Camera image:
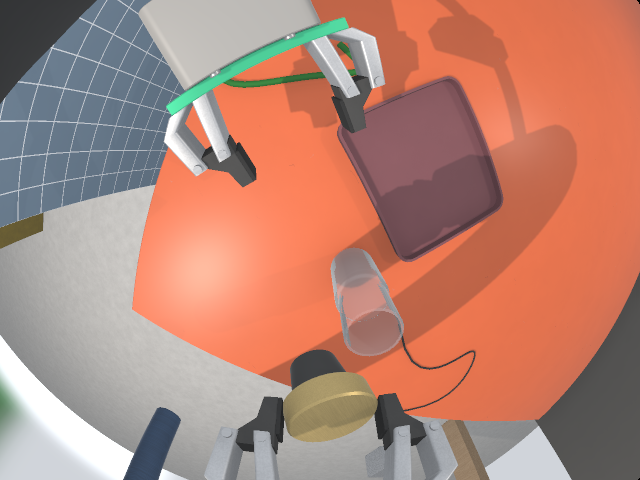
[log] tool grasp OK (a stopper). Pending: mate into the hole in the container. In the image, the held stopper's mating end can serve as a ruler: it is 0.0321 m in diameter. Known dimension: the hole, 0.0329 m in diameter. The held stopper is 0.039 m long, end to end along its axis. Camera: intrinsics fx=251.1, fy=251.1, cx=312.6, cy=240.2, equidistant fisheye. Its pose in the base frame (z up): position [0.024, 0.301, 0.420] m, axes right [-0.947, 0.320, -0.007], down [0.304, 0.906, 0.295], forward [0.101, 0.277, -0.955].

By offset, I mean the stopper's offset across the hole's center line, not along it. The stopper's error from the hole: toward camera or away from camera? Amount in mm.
Away from camera, 8.4 mm.
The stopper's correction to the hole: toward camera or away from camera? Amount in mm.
Toward camera, 8.4 mm.
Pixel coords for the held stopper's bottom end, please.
(313, 366)
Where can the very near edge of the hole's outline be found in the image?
(372, 311)
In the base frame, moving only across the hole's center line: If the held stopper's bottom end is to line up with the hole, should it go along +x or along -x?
-x
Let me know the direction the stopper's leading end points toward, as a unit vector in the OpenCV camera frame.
[-0.25, -0.32, 0.91]
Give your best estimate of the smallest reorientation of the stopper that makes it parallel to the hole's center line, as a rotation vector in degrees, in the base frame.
[7, 14, 0]
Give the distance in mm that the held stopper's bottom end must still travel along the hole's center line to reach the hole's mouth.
11.1 mm
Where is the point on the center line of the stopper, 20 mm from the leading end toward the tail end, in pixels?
(323, 392)
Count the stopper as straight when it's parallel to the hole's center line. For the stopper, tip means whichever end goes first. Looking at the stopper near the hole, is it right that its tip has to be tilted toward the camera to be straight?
No
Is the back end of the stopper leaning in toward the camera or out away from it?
away
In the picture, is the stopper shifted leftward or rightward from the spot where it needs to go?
It's shifted leftward.
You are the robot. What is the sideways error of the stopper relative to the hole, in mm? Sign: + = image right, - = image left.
-37.4 mm
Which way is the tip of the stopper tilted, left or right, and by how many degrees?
Left, 14 degrees
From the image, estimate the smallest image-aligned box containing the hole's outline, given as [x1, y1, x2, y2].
[346, 310, 401, 354]
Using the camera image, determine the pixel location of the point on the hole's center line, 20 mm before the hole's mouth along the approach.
(381, 356)
